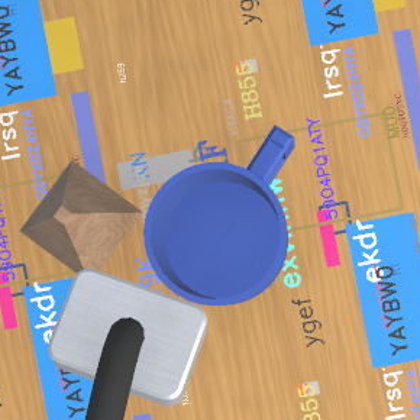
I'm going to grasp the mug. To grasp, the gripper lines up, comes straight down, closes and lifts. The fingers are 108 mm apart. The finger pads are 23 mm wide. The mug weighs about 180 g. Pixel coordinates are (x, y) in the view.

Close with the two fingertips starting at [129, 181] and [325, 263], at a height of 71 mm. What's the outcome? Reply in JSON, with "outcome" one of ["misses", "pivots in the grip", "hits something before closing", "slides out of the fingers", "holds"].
{"outcome": "holds"}
